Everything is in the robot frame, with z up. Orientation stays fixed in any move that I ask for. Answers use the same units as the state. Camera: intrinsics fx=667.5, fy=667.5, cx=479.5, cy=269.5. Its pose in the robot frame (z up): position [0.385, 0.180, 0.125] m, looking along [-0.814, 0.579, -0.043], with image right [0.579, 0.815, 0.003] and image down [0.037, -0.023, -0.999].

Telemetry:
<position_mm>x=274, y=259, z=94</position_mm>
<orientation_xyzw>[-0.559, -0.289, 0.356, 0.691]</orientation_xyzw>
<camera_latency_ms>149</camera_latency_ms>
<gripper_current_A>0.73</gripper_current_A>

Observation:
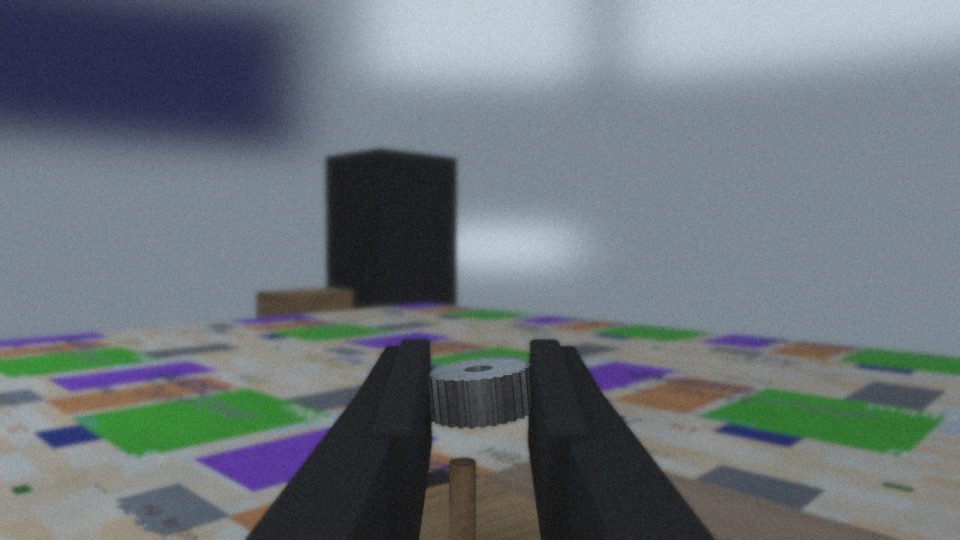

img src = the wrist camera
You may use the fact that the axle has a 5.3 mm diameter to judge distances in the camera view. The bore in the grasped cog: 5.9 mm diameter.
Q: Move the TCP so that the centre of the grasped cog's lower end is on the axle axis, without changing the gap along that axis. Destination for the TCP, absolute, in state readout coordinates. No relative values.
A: x=273, y=255, z=94

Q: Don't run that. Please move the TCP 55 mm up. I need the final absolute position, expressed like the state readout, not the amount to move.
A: x=274, y=259, z=149
